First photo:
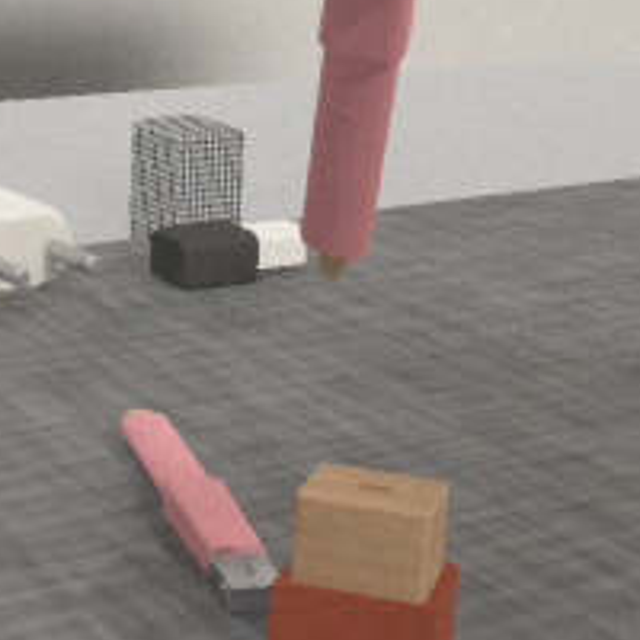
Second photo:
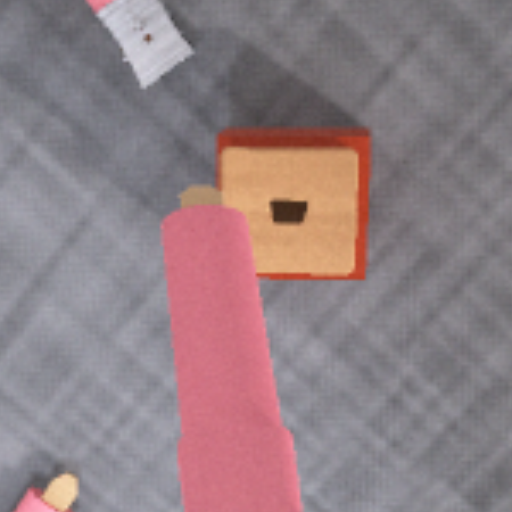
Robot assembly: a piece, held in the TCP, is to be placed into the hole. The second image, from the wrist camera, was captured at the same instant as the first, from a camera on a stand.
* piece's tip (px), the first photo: [329, 275]
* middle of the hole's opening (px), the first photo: [373, 487]
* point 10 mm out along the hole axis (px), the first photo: [379, 410]
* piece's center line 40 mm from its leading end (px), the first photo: [364, 32]
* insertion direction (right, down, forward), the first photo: [-0.06, 0.99, 0.11]
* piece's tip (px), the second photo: [199, 190]
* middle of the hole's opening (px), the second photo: [288, 211]
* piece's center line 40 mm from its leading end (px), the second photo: [236, 462]
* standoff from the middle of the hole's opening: 0.0260 m
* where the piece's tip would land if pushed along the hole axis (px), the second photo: [223, 187]
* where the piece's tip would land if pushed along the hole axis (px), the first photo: [316, 471]
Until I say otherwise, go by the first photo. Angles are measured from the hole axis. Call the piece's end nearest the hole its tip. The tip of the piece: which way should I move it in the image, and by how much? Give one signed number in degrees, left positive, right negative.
-3.5°
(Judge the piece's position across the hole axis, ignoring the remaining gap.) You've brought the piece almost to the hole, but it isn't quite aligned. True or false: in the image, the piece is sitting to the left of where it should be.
True
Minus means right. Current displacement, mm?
7.5 mm
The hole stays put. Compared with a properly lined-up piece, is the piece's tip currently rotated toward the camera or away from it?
The tip is rotated 34.8° away from the camera.
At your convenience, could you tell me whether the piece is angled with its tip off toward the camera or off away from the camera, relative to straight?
Away
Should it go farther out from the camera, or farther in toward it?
Farther in toward the camera, 4.4 mm.
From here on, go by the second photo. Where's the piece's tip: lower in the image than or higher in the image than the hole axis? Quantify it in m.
higher, 0.0029 m
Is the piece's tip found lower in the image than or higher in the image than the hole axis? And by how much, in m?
higher, 0.0029 m
